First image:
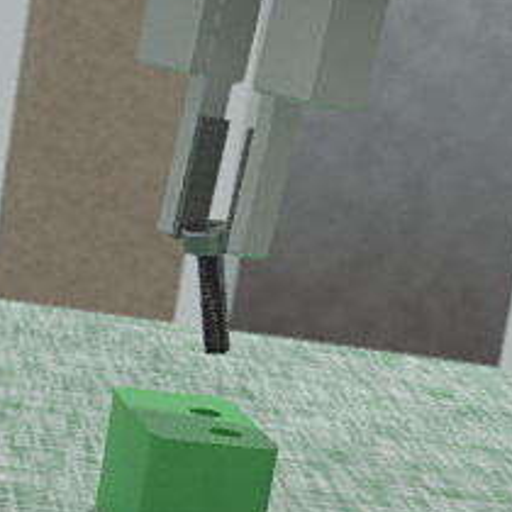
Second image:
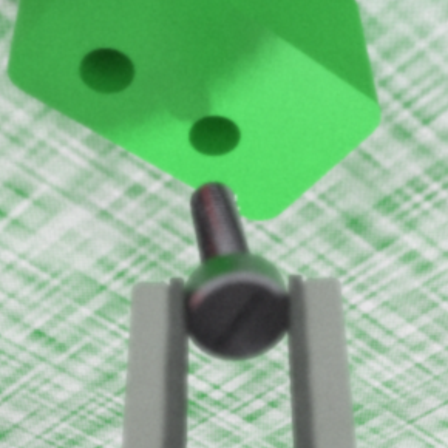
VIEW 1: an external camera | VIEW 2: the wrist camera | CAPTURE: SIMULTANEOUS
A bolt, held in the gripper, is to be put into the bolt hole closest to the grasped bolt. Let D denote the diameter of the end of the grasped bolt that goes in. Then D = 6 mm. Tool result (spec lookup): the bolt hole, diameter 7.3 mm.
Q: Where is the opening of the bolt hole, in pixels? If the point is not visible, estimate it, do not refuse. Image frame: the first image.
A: (205, 412)
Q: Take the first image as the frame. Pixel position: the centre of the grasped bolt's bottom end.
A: (216, 351)
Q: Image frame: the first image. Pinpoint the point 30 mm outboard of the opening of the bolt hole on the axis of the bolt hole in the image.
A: (228, 274)
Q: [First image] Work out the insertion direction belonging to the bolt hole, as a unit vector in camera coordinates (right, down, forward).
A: [-0.15, 0.96, 0.22]
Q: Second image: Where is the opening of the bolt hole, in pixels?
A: (214, 136)
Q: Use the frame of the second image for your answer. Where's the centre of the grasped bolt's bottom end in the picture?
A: (212, 200)
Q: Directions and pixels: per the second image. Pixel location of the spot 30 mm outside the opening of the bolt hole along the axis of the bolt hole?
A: (220, 298)
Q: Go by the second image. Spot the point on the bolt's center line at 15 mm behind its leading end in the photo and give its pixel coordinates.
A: (226, 260)
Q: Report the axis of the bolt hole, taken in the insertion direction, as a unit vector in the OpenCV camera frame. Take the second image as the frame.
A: [-0.01, -0.72, 0.69]
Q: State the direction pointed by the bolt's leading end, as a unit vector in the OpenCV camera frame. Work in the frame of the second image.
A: [-0.09, -0.51, 0.85]
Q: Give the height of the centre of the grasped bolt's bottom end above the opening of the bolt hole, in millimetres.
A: 13.6
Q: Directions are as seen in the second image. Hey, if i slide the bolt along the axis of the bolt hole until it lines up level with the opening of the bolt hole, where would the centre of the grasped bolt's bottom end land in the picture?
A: (210, 133)
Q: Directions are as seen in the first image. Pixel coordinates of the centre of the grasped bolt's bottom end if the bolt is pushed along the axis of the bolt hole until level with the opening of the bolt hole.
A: (206, 413)
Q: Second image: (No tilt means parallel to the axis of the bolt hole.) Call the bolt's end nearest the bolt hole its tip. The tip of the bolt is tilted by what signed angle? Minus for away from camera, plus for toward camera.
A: -15°
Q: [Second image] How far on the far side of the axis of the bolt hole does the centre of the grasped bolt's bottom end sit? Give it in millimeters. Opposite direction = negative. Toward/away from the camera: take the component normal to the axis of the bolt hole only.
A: -0.5
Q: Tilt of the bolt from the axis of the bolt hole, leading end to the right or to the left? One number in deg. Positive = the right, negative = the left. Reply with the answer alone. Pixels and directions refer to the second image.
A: -5
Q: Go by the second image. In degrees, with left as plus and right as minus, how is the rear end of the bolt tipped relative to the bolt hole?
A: -5°
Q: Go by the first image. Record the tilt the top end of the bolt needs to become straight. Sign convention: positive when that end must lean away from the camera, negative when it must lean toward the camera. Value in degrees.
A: 9°
